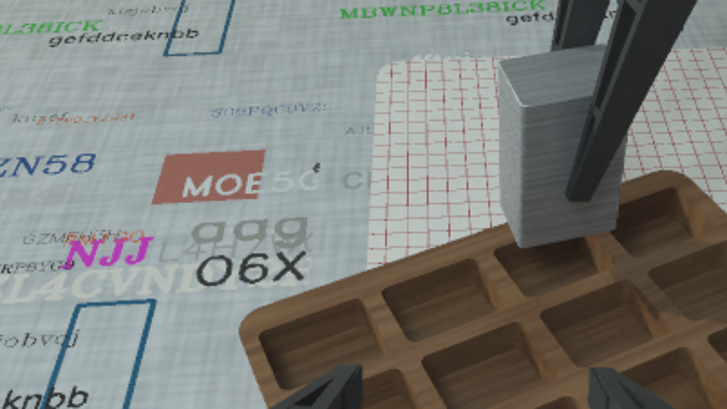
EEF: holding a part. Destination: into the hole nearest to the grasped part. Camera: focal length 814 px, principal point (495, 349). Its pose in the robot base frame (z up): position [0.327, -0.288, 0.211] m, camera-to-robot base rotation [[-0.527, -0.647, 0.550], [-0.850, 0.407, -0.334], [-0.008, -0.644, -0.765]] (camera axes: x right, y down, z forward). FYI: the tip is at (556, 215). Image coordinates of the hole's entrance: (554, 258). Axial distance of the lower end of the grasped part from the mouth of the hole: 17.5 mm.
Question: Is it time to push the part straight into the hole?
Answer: Not yet. Twist the part 11° counterclockwise, as seen from its rear end. Shift the part 1.3 mm to the near side. Then slide it straight in.
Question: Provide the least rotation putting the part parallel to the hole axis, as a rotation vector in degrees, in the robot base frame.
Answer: [0, 0, 0]
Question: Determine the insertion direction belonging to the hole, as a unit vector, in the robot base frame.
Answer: [0.00, 0.00, -1.00]
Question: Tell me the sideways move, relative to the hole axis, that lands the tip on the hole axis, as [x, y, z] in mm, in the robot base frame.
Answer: [-1.0, 0.8, 0.0]
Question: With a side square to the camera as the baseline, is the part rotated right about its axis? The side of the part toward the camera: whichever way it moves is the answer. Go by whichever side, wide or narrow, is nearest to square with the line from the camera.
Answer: yes
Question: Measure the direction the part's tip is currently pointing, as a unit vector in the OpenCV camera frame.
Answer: [0.01, 0.64, 0.76]
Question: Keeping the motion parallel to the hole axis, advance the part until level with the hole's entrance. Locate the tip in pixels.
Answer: (554, 255)
